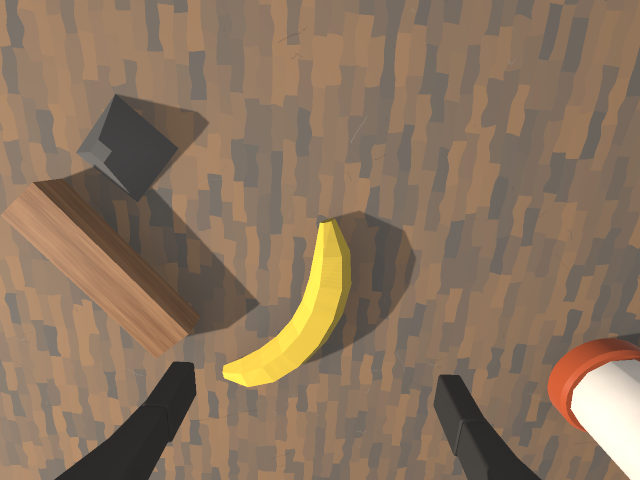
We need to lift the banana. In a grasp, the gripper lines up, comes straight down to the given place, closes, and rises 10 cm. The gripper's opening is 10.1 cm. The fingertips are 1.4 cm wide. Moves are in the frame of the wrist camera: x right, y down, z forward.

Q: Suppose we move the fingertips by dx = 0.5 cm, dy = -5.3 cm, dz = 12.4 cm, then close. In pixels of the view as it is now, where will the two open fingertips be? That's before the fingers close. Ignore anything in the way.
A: (261, 247) and (386, 252)

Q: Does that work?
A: Yes
